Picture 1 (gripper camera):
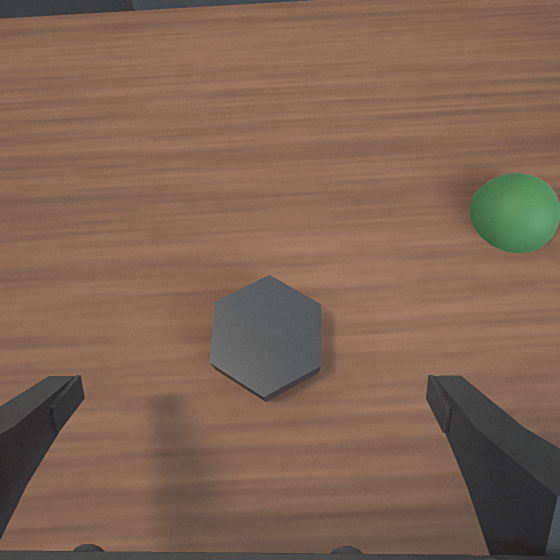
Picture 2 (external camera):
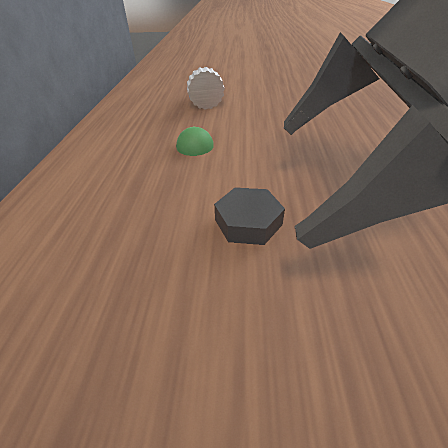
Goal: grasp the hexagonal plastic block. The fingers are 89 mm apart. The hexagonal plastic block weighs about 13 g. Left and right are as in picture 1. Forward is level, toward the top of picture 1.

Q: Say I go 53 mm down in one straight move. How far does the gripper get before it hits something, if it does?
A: About 38 mm
